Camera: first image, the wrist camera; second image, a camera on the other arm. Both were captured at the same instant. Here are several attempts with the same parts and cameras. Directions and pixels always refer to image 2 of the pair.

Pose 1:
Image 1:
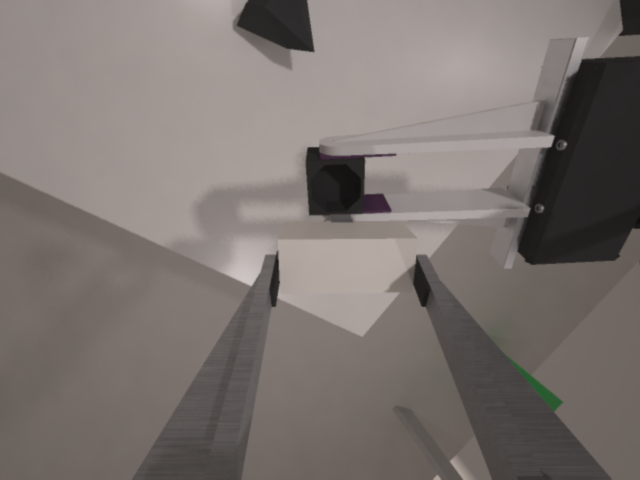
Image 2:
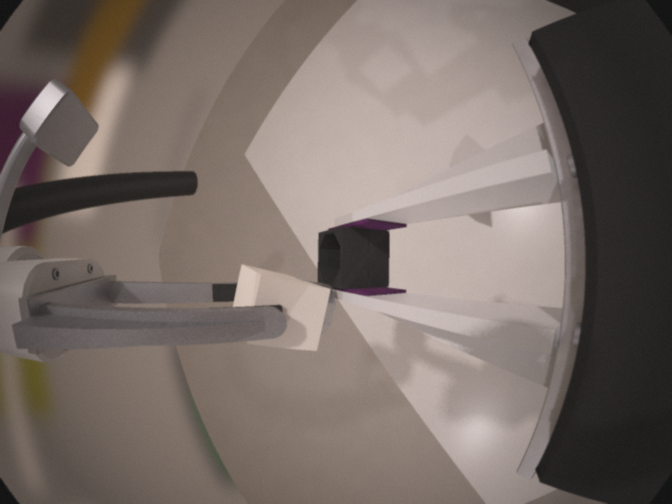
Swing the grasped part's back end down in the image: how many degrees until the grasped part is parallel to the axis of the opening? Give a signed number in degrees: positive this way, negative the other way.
12
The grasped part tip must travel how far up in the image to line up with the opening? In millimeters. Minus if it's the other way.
26.4
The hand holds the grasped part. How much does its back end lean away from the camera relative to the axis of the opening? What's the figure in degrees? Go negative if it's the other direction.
-3
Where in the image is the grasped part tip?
(322, 309)

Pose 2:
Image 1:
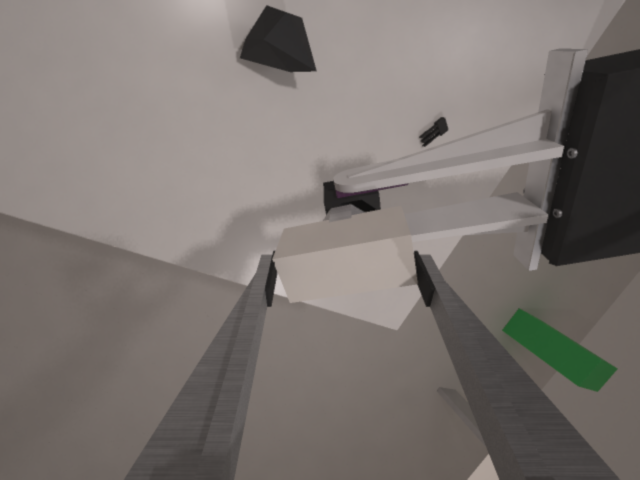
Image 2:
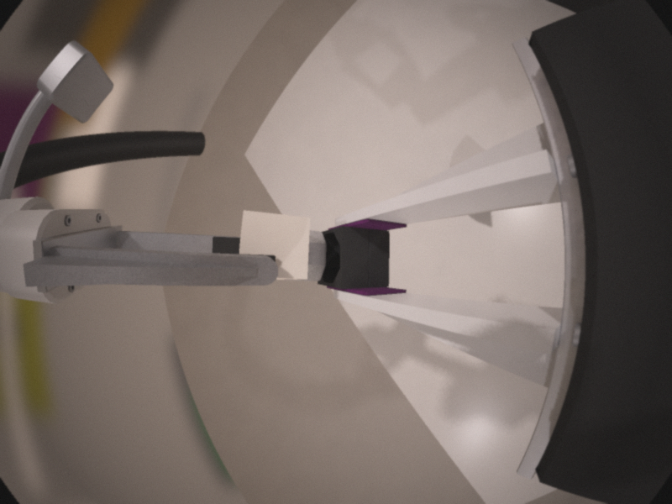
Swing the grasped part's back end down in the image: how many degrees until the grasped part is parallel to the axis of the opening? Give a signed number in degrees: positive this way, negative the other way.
3
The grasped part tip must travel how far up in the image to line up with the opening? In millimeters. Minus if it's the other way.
-0.3
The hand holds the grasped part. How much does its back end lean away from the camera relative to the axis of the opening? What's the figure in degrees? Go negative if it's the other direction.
4
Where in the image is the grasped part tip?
(318, 257)

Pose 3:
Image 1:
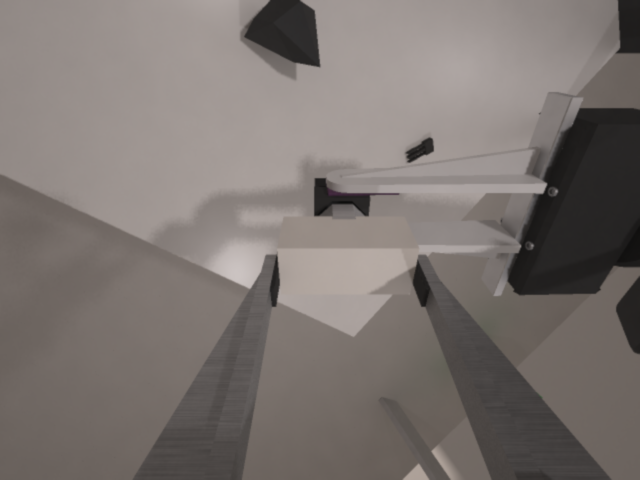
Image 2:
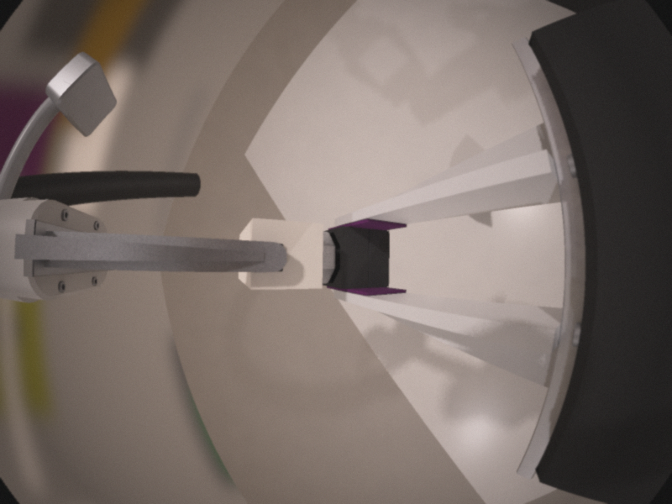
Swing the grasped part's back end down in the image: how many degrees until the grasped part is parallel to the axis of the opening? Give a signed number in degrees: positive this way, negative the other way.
0
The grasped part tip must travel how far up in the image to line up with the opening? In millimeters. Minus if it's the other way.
0.0
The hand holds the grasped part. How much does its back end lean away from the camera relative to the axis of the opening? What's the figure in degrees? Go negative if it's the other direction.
0
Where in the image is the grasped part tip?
(324, 257)

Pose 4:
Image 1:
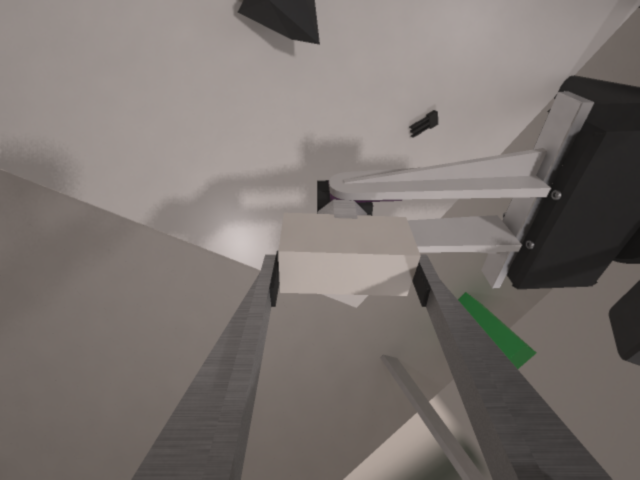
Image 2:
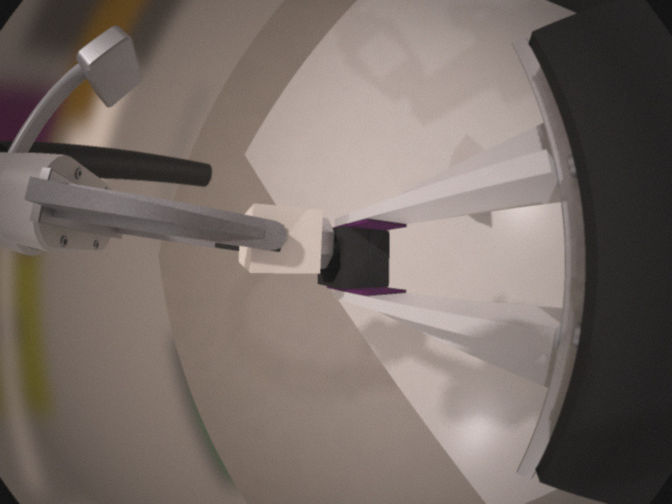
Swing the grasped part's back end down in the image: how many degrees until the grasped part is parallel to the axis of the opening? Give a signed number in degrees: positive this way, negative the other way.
0
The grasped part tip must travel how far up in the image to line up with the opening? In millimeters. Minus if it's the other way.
-7.5
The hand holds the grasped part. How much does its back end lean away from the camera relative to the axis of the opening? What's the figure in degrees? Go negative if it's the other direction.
0
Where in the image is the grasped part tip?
(323, 243)
